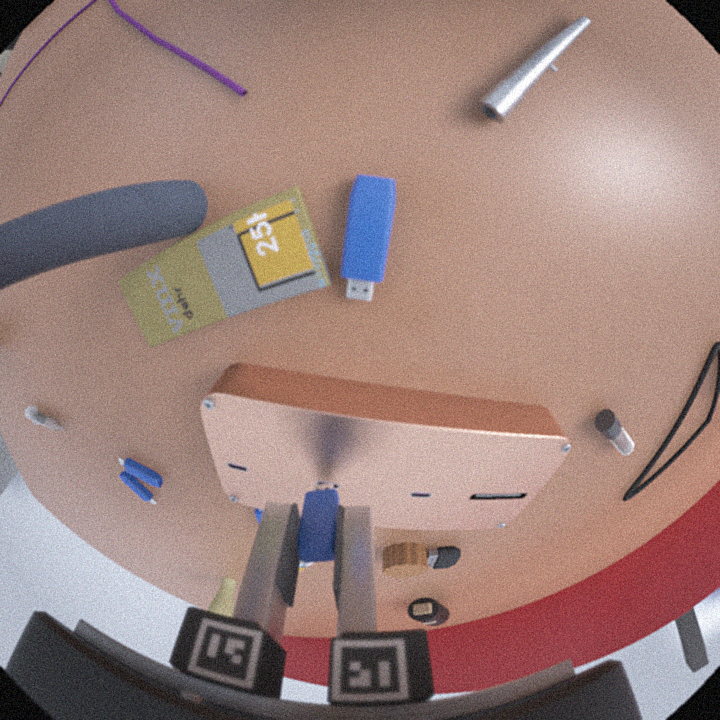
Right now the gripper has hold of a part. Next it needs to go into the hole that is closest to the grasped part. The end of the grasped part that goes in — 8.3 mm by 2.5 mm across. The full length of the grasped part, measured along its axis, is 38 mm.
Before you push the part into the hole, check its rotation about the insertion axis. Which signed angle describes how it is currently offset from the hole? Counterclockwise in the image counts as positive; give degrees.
+18°
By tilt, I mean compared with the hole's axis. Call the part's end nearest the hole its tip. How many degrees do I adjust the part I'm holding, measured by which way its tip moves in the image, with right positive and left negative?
2°
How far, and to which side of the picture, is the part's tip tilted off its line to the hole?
2° to the left
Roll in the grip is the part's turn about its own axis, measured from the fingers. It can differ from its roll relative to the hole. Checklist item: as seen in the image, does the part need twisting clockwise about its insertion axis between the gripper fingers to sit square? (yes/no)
Yes
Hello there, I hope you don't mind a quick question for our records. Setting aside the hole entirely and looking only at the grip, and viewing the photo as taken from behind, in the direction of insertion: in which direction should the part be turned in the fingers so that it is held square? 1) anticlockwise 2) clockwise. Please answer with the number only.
2
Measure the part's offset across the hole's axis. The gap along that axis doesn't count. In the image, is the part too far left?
Yes
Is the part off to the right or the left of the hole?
It's off to the left.
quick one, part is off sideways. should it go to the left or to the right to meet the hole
to the right
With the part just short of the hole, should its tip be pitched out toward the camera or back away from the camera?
Out toward the camera
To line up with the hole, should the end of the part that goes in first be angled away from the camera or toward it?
toward
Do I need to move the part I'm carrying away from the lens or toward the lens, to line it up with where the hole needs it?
I need to move it away from the lens.
